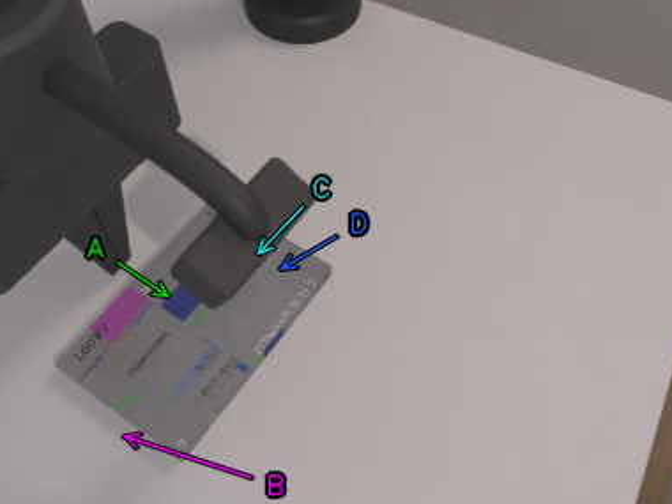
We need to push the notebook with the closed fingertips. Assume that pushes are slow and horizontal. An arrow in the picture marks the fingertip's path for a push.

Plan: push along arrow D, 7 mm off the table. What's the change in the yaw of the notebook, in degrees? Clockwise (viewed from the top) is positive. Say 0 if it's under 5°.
0
